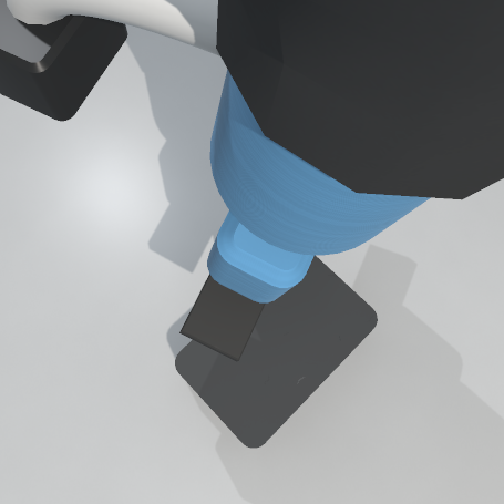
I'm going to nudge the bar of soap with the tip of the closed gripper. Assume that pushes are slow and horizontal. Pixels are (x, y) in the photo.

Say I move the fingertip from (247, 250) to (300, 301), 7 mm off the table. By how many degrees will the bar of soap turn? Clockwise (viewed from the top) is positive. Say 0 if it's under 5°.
32
